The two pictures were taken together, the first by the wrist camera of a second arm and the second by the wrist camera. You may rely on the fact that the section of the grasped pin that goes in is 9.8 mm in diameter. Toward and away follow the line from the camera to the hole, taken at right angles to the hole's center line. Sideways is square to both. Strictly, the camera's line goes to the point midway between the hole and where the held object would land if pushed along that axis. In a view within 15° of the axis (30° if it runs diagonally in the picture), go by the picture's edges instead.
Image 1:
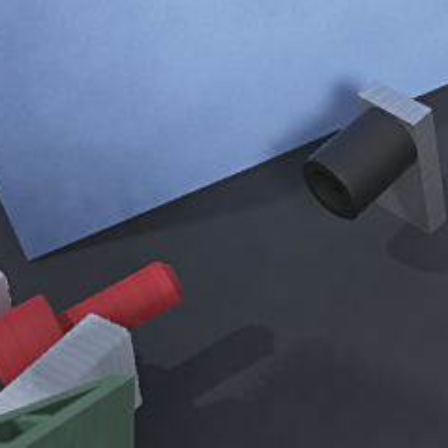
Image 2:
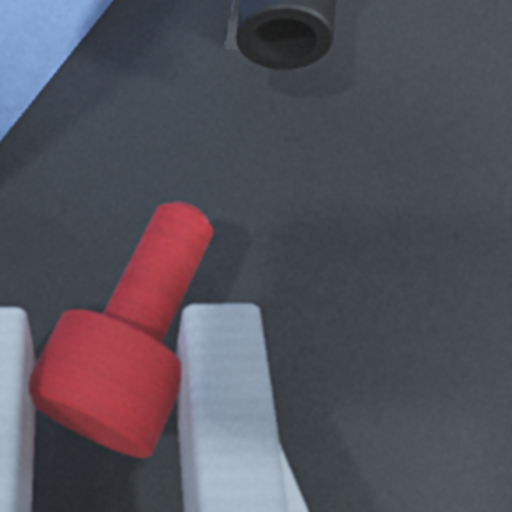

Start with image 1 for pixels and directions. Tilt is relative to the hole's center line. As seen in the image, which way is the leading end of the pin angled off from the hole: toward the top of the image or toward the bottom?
bottom

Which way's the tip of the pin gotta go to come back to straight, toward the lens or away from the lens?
Away

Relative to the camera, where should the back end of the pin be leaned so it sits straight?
Toward the camera

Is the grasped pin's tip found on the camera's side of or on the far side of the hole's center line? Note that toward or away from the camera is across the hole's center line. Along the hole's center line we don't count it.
Far side

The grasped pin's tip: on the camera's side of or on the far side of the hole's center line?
Far side

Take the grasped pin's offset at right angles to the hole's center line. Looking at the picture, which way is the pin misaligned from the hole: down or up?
Up

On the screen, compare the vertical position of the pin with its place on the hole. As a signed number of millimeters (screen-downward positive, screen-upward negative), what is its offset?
-7.4 mm
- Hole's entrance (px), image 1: [329, 190]
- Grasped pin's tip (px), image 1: [174, 278]
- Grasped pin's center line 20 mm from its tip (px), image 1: [83, 329]
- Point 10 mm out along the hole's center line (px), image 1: [296, 219]
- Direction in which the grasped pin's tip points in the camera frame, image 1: [0.82, -0.42, 0.40]
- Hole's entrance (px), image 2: [283, 40]
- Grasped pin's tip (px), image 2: [188, 214]
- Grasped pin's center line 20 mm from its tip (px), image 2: [135, 321]
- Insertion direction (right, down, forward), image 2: [0.17, -0.91, 0.39]
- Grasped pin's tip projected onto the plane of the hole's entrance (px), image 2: [212, 44]
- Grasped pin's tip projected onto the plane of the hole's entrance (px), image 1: [292, 177]

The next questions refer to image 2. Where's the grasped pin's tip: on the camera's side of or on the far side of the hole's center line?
Far side

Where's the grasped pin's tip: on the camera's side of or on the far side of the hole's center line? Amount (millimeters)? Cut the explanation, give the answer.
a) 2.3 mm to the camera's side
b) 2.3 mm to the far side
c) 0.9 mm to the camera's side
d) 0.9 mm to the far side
b

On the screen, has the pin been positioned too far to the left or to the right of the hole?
It has been positioned too far to the left.
